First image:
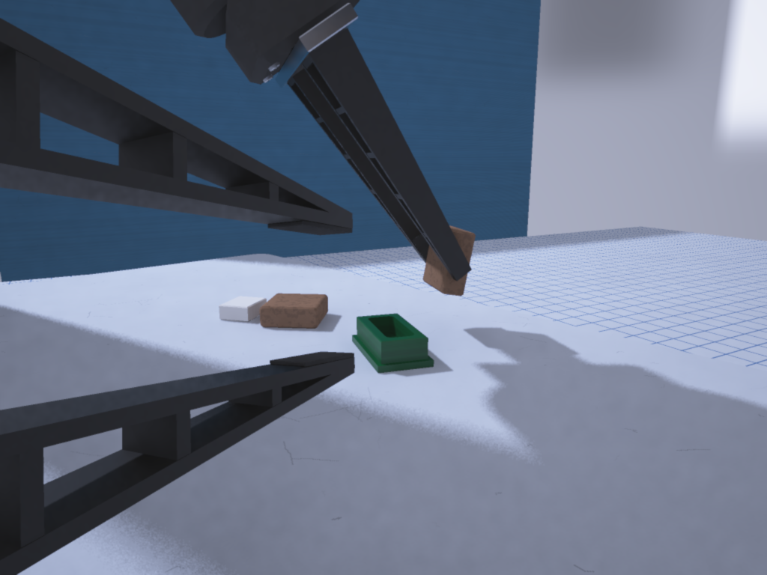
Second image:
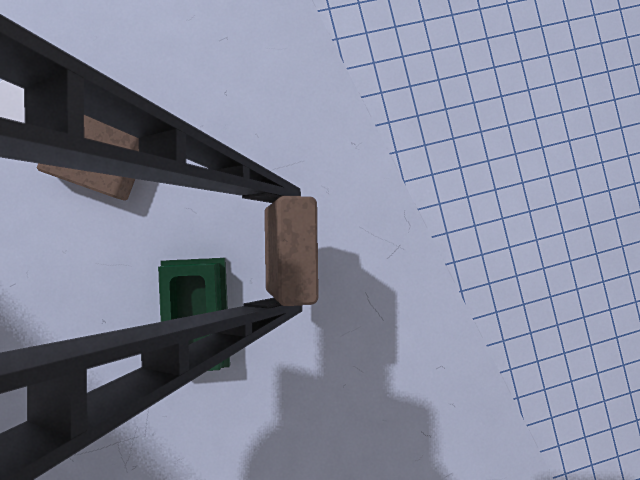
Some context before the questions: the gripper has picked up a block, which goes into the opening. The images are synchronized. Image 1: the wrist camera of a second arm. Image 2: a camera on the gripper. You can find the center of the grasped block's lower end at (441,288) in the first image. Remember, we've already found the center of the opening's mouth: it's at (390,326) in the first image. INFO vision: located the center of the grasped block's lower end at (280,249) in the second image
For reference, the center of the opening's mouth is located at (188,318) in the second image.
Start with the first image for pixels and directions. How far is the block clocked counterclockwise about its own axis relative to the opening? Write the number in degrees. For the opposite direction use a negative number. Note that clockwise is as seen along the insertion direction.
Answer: -1.7
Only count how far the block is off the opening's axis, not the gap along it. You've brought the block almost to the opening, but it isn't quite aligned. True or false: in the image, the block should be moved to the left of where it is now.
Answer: True
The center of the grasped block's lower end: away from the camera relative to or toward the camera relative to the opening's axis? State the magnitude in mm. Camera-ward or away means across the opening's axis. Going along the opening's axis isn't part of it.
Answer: Away, 36.1 mm
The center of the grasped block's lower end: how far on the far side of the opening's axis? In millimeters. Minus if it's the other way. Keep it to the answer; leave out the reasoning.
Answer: 36.1
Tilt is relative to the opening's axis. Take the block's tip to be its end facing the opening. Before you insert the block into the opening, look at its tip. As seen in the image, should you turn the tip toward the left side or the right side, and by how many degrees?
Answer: The right side, 9.7 degrees
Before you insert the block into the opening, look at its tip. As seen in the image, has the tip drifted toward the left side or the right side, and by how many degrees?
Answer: The left side, 9.7 degrees
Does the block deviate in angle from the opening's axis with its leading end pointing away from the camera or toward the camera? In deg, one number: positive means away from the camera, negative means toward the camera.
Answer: -2.8
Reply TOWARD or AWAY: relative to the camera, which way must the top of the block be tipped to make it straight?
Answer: TOWARD
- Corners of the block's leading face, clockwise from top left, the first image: (423,281), (440,283), (462,296), (443,294)
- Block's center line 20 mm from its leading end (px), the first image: (449,250)
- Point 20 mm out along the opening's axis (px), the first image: (390,283)
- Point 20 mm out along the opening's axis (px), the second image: (173,330)
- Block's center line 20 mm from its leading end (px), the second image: (291,250)
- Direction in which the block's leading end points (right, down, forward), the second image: [-0.26, 0.00, 0.96]
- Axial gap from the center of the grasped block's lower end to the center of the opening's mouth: 9.8 mm
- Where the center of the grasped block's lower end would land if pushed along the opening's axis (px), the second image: (281,249)
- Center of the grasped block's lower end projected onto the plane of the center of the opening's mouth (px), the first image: (441,306)
